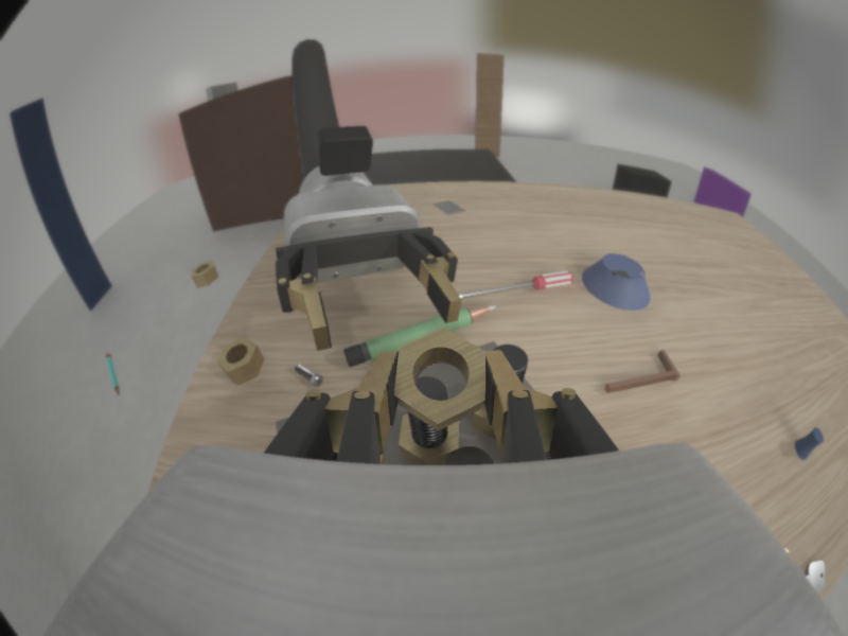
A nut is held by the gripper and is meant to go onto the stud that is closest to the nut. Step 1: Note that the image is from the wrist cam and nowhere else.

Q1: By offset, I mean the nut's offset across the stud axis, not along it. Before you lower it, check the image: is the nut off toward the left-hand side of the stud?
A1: No
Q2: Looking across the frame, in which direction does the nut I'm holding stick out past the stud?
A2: To the right.
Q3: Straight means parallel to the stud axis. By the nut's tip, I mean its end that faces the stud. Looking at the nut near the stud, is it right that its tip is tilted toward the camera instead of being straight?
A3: No
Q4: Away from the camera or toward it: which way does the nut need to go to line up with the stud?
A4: away
